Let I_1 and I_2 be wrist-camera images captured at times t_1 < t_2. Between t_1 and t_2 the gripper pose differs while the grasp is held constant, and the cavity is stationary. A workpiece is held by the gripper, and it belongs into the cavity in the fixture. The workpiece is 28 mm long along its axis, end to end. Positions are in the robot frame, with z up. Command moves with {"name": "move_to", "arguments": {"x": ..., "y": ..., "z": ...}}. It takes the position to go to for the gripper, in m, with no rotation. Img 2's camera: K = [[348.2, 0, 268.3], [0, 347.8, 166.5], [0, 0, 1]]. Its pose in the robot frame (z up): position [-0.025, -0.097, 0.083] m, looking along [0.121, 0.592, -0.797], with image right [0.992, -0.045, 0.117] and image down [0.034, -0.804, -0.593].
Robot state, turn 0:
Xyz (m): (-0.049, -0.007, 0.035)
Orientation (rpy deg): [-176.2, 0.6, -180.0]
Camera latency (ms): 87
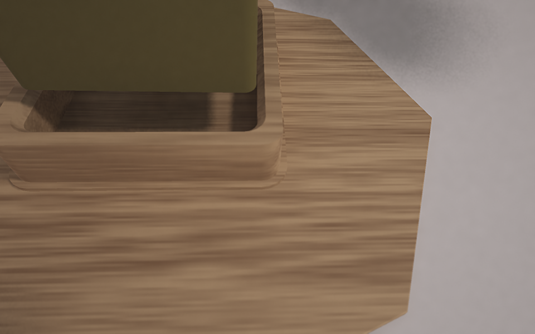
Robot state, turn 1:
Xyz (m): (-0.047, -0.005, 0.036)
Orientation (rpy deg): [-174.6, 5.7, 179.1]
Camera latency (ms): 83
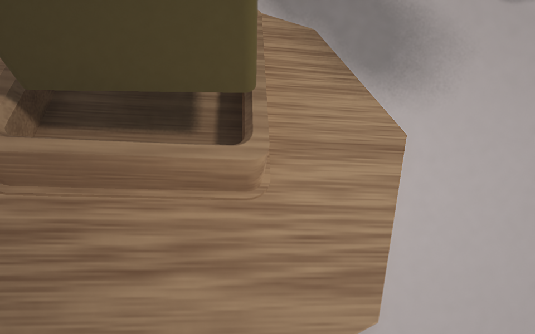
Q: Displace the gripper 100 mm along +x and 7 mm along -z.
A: {"name": "move_to", "arguments": {"x": 0.053, "y": -0.005, "z": 0.029}}

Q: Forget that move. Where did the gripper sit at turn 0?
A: (-0.049, -0.007, 0.035)
